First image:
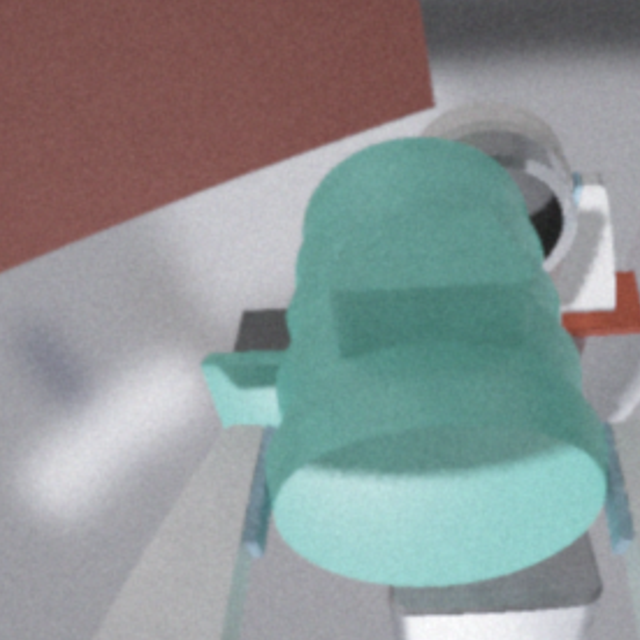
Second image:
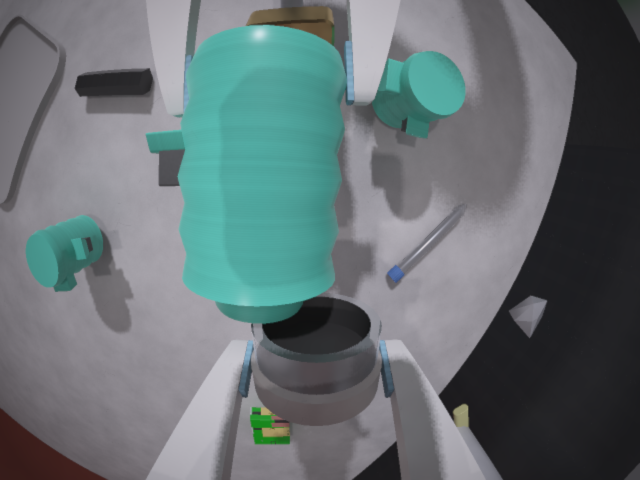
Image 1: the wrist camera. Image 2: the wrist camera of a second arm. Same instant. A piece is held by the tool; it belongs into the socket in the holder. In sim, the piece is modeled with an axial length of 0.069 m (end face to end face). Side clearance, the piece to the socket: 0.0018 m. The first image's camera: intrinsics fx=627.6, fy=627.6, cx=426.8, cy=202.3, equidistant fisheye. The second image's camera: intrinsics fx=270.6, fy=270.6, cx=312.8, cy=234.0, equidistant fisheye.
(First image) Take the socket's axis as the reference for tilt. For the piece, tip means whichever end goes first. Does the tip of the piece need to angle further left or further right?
Further right

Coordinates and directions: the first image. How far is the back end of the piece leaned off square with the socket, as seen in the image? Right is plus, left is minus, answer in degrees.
3.4°

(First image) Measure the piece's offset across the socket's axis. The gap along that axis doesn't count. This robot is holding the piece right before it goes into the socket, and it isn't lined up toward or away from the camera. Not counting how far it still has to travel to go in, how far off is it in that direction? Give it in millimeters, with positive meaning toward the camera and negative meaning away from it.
+7.5 mm

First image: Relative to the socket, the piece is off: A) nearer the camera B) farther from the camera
A

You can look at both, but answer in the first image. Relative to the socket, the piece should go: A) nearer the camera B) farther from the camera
B

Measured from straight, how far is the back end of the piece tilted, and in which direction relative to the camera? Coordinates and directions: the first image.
1.5°, toward the camera

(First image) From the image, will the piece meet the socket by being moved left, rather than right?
No

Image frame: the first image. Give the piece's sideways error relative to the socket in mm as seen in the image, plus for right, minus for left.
-16.5 mm

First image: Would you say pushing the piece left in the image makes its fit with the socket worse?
Yes
